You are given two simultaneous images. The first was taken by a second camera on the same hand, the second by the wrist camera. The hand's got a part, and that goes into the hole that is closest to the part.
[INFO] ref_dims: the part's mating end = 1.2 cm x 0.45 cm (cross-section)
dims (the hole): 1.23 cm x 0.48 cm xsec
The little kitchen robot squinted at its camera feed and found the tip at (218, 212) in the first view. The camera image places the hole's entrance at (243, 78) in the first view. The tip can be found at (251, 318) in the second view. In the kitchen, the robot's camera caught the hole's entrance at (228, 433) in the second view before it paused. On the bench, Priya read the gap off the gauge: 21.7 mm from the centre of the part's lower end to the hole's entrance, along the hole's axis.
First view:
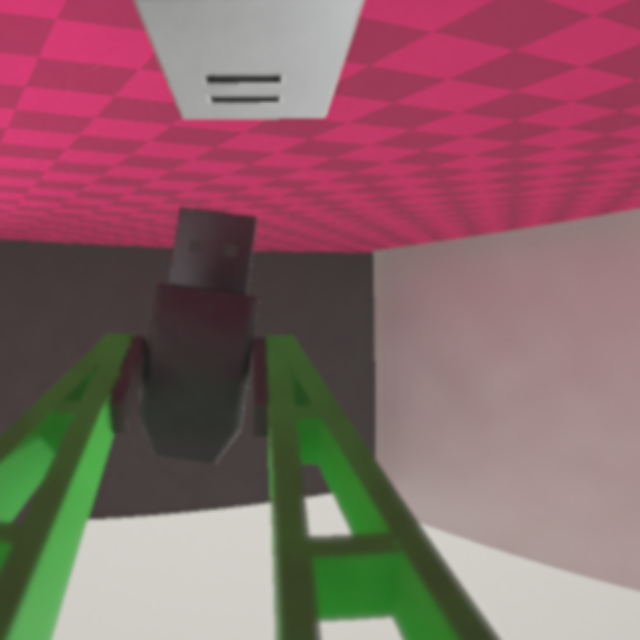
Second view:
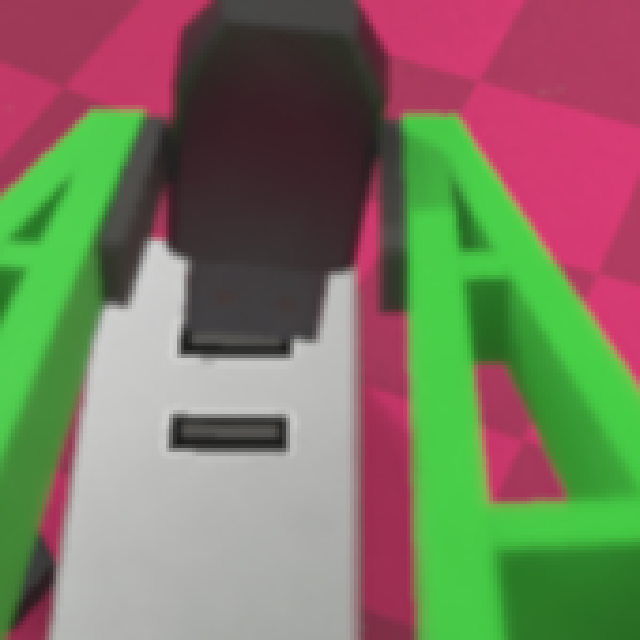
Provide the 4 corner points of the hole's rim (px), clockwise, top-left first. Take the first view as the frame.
(204, 74), (282, 73), (281, 82), (206, 83)
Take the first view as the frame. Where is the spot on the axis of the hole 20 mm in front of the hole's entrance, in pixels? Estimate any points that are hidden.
(244, 202)
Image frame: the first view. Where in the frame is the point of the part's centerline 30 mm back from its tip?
(192, 405)
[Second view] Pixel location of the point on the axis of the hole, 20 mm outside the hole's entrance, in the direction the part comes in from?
(210, 322)
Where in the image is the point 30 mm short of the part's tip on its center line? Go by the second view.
(280, 86)
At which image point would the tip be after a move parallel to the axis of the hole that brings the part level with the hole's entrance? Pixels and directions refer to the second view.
(267, 439)
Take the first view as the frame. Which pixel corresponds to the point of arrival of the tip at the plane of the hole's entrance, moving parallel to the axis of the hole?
(219, 78)
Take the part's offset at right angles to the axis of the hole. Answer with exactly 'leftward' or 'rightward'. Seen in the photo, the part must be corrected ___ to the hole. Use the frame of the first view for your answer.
rightward
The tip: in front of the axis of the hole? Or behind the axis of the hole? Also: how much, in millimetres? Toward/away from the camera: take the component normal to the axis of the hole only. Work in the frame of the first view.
in front, 0.4 mm
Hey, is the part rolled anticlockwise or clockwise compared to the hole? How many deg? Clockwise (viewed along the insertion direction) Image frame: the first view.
clockwise, 0.7 degrees
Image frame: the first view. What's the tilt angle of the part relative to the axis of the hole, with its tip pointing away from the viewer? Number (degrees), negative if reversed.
-0.4
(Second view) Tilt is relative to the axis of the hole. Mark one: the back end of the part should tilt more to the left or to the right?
left
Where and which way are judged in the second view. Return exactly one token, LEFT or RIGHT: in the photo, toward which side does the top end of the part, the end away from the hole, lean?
RIGHT
